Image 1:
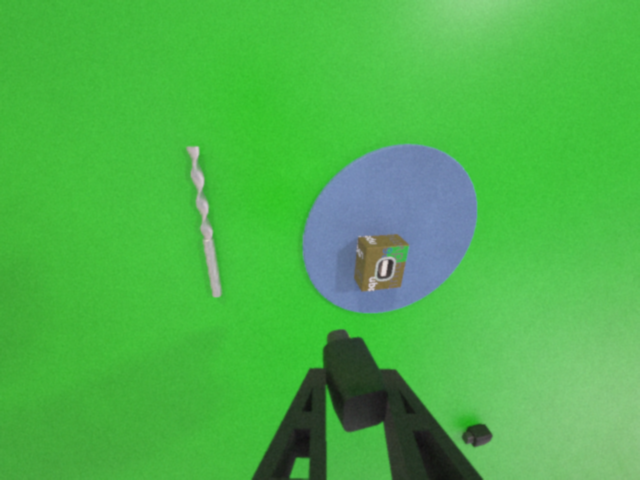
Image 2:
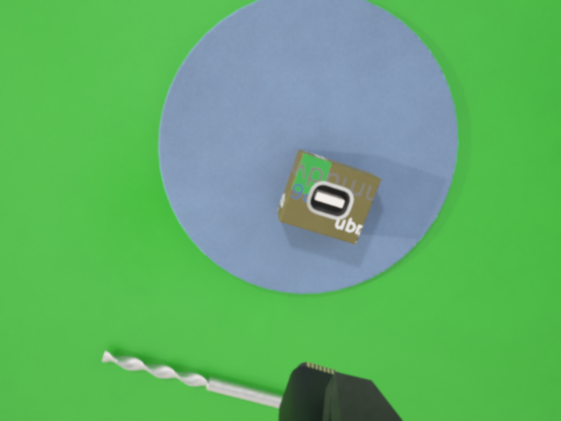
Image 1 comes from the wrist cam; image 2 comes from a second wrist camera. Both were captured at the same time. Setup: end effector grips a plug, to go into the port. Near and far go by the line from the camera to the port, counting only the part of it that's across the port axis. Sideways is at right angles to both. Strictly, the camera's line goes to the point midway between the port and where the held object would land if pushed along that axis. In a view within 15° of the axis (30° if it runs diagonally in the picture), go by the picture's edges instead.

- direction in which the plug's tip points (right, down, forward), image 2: [0.04, -0.19, 0.98]
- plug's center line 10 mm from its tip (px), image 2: (319, 411)
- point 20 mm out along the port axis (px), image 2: (345, 219)
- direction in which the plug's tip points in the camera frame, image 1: [-0.23, -0.34, 0.91]

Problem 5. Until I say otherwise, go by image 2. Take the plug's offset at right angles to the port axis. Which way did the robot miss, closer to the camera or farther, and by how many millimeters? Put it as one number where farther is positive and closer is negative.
+27 mm

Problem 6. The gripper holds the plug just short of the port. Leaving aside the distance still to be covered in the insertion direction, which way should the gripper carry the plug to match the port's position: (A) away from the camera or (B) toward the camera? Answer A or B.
B

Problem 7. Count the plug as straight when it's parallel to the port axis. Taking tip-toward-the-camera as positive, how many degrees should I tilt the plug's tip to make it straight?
4.9 degrees

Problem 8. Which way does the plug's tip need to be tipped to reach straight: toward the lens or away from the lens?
Toward the lens, by 4.9°.
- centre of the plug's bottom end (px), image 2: (317, 379)
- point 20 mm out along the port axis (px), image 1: (406, 296)
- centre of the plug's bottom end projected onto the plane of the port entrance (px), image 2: (300, 302)
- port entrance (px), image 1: (385, 269)
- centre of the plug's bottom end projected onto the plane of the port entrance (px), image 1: (316, 280)
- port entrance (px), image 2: (330, 200)
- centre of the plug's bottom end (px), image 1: (337, 341)

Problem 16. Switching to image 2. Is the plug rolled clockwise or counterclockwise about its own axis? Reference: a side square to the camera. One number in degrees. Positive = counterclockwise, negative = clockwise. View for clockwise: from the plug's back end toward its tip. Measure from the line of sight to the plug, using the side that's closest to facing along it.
-22.3

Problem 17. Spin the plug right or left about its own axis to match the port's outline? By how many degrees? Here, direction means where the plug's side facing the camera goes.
1.3° right

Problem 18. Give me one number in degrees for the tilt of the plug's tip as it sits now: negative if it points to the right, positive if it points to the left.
-3.8°

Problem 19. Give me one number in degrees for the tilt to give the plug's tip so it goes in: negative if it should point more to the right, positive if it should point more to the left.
+3.8°

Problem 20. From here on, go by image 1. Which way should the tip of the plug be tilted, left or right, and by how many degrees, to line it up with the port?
Right, 4.0 degrees
